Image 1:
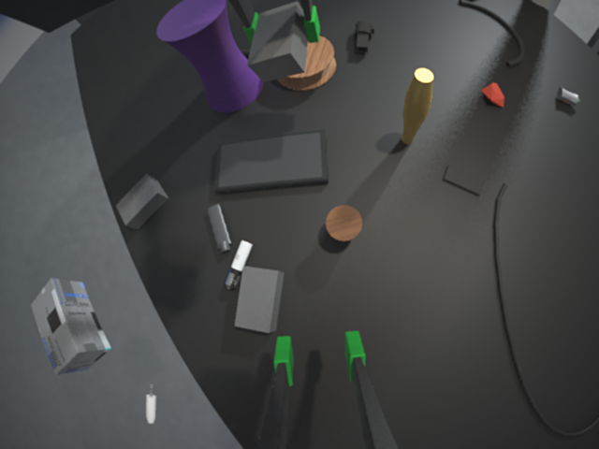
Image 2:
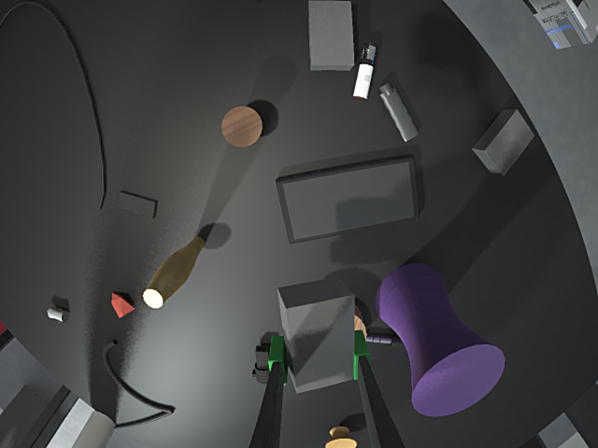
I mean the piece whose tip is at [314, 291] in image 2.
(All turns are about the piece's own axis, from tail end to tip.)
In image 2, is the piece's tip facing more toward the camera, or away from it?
Toward

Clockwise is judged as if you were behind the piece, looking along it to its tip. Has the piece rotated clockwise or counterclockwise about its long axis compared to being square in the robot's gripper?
Clockwise

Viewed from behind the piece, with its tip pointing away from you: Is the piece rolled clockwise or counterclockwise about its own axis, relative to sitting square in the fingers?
Clockwise
